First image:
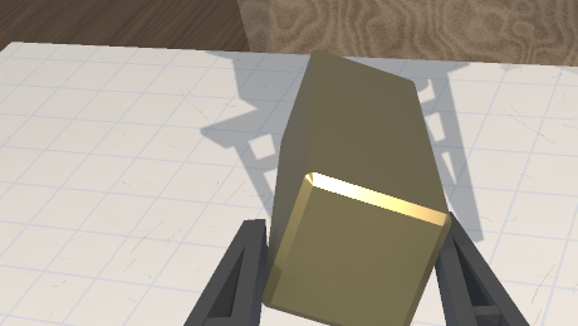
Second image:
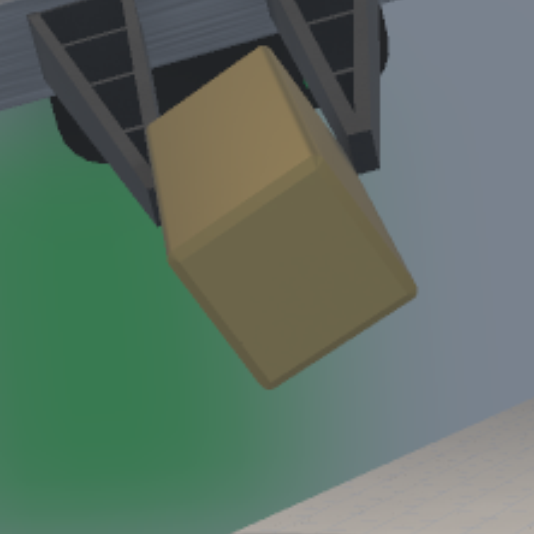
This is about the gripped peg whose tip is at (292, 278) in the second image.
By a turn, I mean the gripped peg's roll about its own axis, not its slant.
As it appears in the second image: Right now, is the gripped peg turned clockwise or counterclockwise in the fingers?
counterclockwise
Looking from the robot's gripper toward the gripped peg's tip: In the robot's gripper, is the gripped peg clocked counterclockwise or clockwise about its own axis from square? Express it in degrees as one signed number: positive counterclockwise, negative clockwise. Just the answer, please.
-21.2
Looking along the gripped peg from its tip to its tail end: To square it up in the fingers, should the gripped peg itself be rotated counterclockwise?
no
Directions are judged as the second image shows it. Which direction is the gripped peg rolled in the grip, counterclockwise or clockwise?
counterclockwise
